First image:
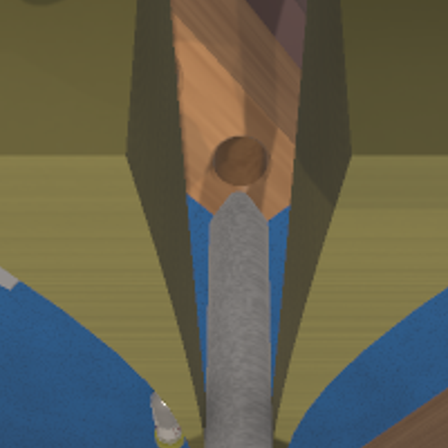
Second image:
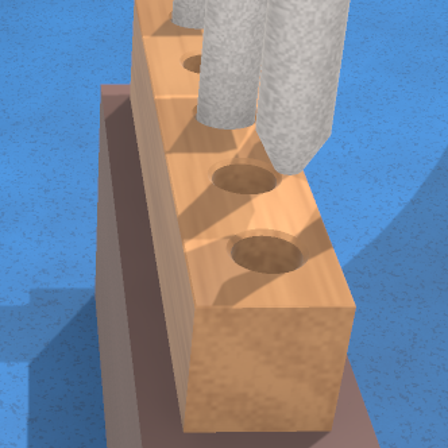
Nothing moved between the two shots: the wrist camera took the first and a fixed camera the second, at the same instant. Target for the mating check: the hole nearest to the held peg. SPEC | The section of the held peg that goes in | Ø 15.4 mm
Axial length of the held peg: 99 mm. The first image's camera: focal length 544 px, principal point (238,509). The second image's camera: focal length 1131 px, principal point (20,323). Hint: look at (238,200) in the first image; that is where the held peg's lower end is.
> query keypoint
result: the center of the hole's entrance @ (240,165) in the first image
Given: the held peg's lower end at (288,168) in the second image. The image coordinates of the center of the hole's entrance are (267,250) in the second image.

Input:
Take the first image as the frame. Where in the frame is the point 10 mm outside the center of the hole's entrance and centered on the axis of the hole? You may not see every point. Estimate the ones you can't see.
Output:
(240,192)

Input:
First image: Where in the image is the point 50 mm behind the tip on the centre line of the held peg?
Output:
(238,368)

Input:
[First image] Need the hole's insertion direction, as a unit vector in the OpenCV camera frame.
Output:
[-0.01, -0.95, 0.30]

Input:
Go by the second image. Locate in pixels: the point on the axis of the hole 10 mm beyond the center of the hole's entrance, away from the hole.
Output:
(272,211)

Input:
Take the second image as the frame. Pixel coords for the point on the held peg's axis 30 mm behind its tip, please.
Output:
(304,35)

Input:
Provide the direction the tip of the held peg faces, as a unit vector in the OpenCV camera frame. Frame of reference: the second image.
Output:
[0.04, 0.79, 0.61]

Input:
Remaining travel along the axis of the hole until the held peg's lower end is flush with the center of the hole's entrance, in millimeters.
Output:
18 mm

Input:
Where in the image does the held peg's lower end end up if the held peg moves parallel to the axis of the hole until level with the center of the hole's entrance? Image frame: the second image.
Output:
(278,240)

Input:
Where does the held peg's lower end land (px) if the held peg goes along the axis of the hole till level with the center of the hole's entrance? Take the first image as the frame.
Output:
(238,148)

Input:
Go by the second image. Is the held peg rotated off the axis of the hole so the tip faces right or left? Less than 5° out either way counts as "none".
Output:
none

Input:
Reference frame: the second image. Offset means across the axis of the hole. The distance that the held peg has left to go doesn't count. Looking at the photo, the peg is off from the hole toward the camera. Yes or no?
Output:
No

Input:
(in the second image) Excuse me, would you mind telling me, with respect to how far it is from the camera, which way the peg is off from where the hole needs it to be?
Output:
Too far from the camera
